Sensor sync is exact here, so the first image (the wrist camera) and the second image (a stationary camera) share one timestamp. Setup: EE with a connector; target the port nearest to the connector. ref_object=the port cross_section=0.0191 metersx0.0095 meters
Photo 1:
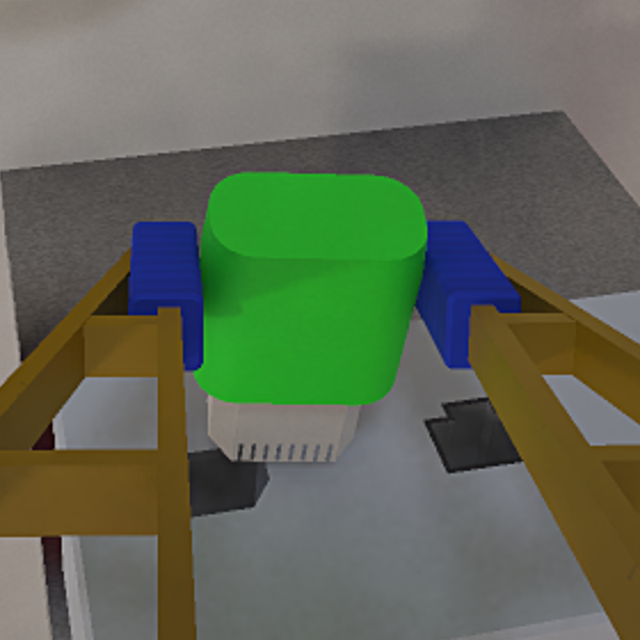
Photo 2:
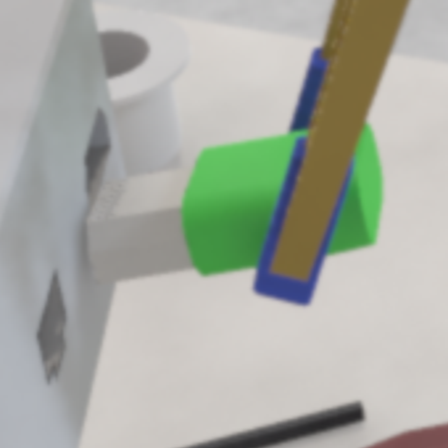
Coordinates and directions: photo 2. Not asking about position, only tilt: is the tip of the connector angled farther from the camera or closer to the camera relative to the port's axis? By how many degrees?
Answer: Farther, 5 deg
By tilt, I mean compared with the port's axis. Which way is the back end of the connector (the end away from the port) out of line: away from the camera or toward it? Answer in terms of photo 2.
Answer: Toward it
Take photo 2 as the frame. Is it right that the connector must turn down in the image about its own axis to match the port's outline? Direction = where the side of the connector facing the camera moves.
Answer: Yes
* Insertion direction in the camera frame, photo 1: [-0.01, 0.84, 0.54]
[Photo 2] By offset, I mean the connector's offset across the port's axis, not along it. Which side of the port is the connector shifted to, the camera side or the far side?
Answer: The camera side, 7 mm.
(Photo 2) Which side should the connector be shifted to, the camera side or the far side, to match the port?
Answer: The far side, 7 mm.
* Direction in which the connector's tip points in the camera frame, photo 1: [-0.05, 0.77, 0.64]
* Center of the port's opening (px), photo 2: (97, 156)
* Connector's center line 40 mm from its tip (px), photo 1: (317, 214)
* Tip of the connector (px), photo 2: (102, 227)
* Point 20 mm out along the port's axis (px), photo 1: (195, 368)
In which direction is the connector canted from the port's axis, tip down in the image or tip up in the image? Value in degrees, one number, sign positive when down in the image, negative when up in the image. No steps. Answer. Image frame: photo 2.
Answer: +6
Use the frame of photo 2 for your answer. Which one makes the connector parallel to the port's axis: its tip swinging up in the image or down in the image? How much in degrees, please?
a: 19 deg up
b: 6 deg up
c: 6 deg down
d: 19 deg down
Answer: b
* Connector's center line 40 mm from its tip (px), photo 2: (371, 182)
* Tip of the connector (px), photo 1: (280, 431)
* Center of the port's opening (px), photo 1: (192, 483)
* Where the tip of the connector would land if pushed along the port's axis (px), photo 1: (279, 442)
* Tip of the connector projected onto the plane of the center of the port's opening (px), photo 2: (88, 228)
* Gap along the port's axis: 2 mm
